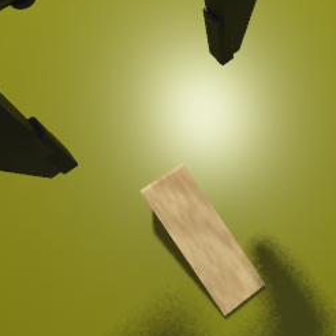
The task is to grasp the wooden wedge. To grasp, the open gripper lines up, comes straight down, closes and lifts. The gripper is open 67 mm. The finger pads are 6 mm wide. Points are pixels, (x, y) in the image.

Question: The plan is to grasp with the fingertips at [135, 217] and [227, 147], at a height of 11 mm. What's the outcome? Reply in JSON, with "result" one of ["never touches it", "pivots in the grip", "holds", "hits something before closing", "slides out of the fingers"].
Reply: {"result": "holds"}
